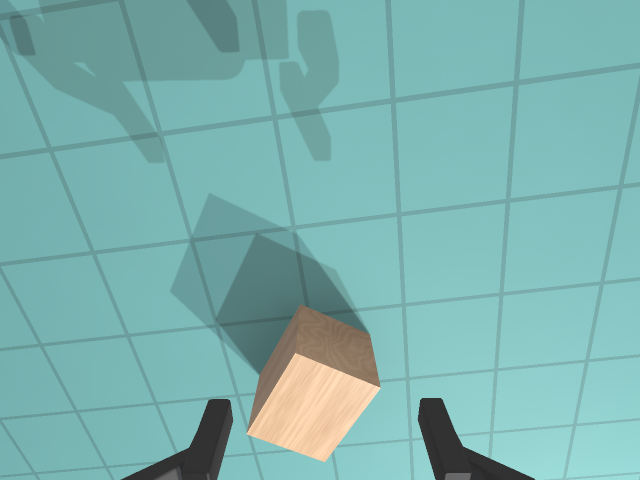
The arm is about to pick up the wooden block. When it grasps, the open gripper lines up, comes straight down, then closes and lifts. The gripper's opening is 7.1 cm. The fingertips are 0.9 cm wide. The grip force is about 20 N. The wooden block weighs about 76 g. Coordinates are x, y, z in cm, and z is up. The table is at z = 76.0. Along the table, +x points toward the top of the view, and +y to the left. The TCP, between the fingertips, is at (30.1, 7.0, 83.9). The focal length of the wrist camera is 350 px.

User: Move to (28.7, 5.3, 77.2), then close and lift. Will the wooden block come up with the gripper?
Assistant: No

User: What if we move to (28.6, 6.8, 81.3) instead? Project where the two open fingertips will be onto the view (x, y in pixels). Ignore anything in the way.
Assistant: (253, 388) and (405, 387)

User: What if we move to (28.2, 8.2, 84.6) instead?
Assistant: (202, 461) and (386, 460)

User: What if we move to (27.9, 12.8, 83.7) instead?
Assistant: (97, 444) and (269, 443)
